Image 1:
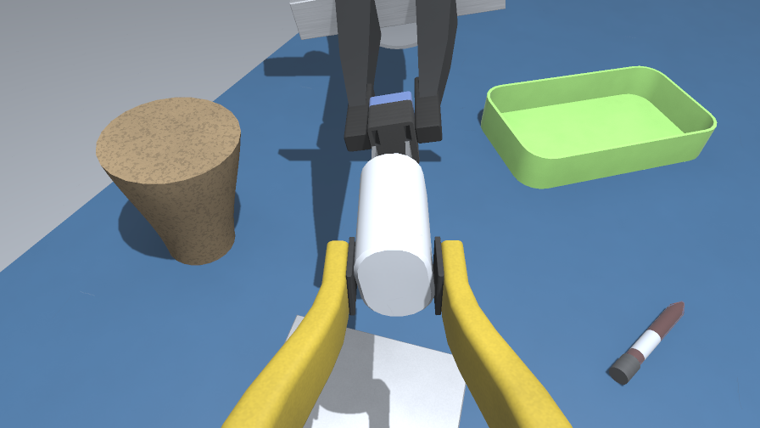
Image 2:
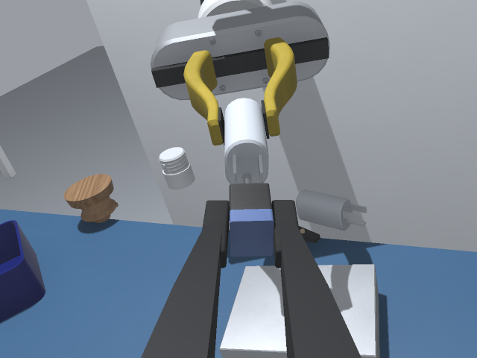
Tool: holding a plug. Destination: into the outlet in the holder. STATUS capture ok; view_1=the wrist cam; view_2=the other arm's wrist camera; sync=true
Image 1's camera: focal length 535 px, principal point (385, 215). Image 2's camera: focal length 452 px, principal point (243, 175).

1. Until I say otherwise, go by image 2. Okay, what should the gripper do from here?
It's lined up and straight, so push it straight in.
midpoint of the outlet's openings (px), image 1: (394, 146)
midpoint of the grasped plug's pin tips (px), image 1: (394, 161)
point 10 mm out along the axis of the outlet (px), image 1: (394, 160)
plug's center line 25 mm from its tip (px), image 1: (394, 201)
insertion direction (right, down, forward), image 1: [0.01, -0.65, 0.76]
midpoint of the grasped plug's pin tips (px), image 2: (248, 186)
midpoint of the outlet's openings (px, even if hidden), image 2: (249, 200)
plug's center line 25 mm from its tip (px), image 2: (246, 157)
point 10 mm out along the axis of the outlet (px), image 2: (248, 187)
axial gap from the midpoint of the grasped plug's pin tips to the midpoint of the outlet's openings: 10.6 mm
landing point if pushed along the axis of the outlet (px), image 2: (249, 200)
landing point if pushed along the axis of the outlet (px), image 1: (394, 146)
